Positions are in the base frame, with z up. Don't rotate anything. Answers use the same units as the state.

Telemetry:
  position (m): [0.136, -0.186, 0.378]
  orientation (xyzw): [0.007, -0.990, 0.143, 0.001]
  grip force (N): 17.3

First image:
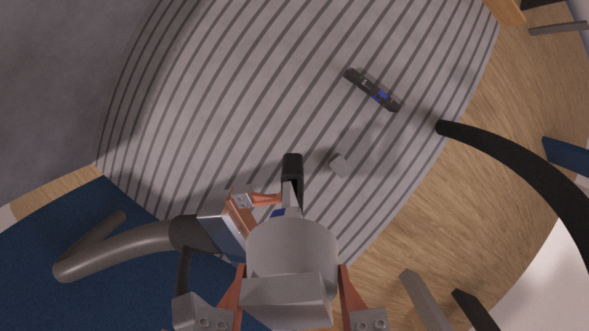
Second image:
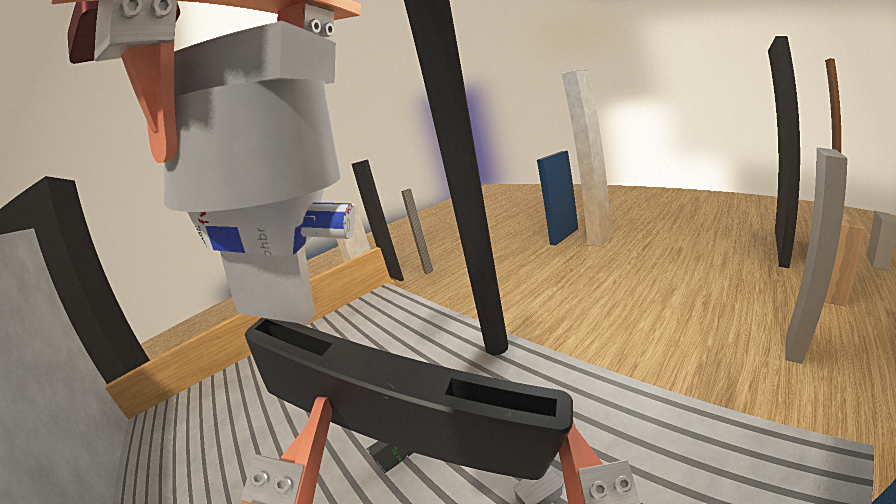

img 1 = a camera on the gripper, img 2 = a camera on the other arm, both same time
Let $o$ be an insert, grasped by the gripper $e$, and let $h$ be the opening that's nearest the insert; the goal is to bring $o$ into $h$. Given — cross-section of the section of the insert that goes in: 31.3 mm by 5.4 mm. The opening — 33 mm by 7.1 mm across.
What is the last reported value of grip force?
17.3 N

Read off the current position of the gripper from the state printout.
[0.136, -0.186, 0.378]

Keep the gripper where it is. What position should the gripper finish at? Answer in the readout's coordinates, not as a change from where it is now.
[0.136, -0.186, 0.378]
